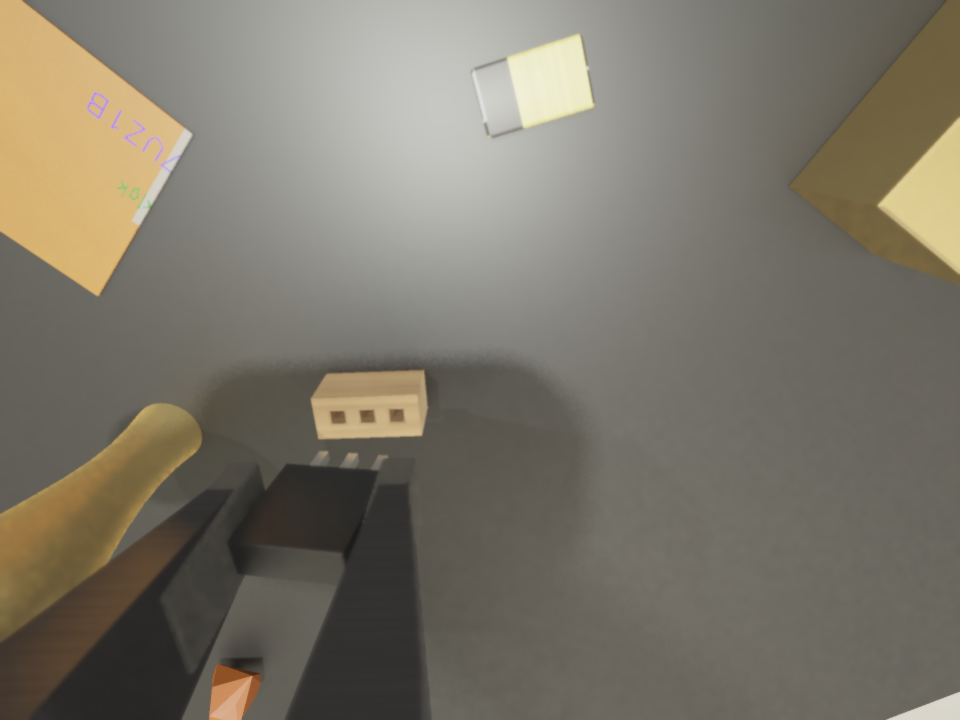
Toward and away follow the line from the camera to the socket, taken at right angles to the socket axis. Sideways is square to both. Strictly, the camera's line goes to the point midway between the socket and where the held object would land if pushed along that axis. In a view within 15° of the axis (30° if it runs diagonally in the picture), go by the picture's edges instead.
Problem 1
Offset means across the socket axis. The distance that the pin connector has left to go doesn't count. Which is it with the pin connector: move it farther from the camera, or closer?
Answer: Move it closer to the camera, 5.5 mm.

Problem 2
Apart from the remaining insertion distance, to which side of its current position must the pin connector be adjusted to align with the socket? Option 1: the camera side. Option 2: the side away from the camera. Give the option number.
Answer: 1

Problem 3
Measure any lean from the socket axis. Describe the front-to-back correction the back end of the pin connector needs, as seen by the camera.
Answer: Leaning toward the camera

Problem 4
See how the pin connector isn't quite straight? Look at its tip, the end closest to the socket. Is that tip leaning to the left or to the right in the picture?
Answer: Right

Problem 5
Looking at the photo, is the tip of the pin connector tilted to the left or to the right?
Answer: To the right.

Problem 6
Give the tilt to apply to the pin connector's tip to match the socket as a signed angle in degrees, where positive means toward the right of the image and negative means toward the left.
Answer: -7°
